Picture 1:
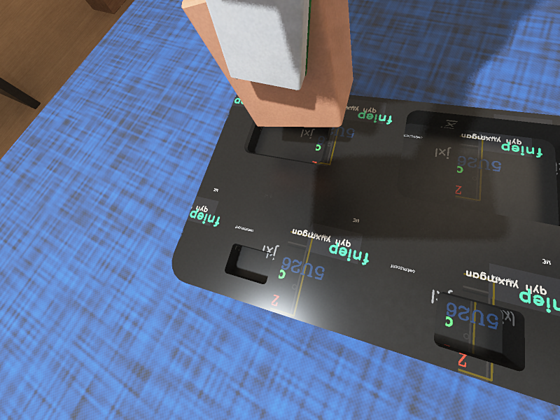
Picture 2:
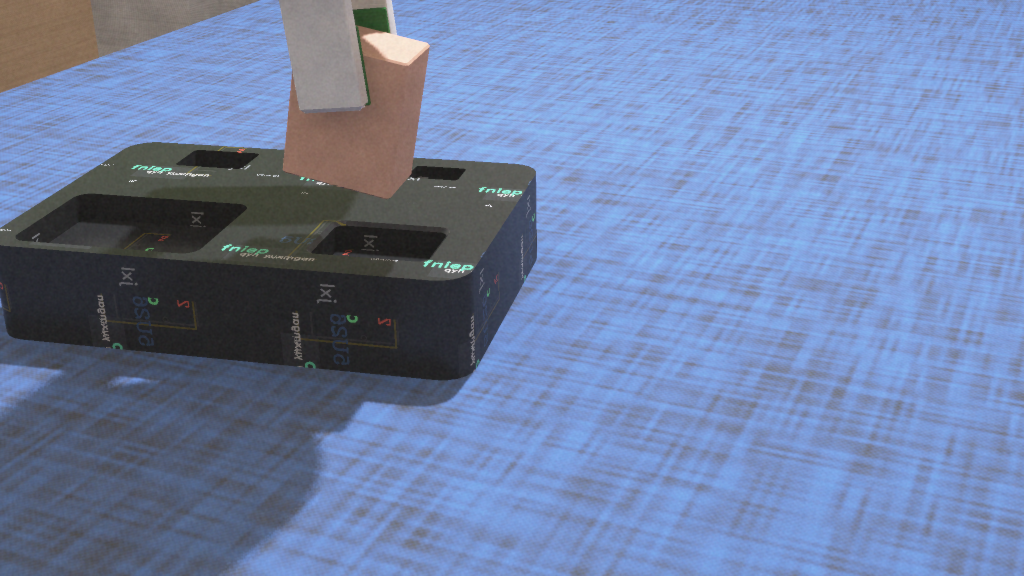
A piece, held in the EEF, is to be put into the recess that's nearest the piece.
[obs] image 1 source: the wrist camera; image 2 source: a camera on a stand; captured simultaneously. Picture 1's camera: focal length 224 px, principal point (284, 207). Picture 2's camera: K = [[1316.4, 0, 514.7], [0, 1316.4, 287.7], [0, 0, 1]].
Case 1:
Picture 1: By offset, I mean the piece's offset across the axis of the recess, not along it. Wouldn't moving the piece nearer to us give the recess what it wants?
No
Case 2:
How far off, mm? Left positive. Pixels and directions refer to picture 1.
-8.6 mm
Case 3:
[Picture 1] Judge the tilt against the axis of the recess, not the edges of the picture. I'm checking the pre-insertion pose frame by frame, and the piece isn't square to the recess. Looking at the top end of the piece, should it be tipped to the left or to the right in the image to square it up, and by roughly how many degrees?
To the right, about 10°
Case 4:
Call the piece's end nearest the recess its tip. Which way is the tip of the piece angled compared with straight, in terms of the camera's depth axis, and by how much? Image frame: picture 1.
Toward the camera, 6°
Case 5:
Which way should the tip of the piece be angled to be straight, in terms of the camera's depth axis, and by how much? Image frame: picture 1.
Away from the camera, 6°
